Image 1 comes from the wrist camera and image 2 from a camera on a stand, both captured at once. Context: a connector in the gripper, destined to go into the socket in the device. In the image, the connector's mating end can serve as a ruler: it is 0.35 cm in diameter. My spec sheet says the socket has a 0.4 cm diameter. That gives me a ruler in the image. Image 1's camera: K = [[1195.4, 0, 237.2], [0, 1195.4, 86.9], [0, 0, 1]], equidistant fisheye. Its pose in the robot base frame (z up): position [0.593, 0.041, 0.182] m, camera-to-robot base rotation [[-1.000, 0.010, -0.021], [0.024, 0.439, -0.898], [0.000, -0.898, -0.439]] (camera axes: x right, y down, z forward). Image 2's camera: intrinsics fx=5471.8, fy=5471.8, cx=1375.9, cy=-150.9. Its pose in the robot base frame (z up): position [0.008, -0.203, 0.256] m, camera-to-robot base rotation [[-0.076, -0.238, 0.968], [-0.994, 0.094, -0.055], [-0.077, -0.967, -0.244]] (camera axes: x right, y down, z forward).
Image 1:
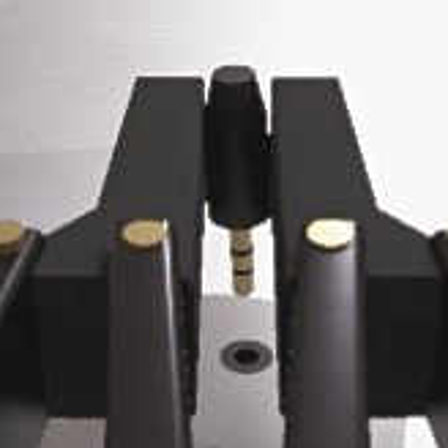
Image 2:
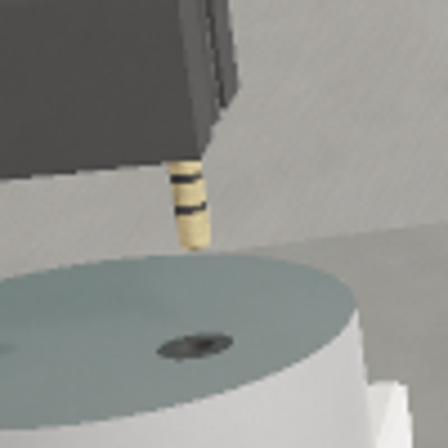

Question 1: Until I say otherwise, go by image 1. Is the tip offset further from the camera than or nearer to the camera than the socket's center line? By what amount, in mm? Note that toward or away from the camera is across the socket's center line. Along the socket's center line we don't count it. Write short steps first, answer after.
Image 1: tip at [243, 292], socket at [246, 356]
Image 2: tip at [196, 247], socket at [195, 346]
Let g be the gap along the axis, d the offset away from image 1's camera, and s the offset to the right in image 1
s ≈ -0.5 mm
In image 1 it looks 9.6 mm out along the axis: 0.78 g + 0.63 d = 9.6
In image 2 it looks 1.5 mm across the axis (right is positive): 0.98 d - 0.2 s = 1.5
Solving: g = 11.2 mm, d = 1.4 mm
So: 1.4 mm further

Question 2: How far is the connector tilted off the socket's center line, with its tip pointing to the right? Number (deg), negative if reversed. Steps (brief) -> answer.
Tip at [243, 292]
30 mm back along its center line: [235, 114]
If it were straight, that would be at [244, 112]
The difference has a component of 8.7 px to the left
At about 7.36 px/mm, that's 8.7 / 7.36 = 1.2 mm
Its top leans asin(1.2 / 30) = 2° that way, so its tip points to the right
So: 2
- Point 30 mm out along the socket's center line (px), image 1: [247, 189]
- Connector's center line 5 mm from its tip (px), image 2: [189, 203]
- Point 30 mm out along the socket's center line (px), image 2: [159, 86]
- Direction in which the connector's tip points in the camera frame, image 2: [0.09, 0.97, 0.21]
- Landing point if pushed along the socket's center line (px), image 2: [209, 344]
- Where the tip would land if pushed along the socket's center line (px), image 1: [243, 350]
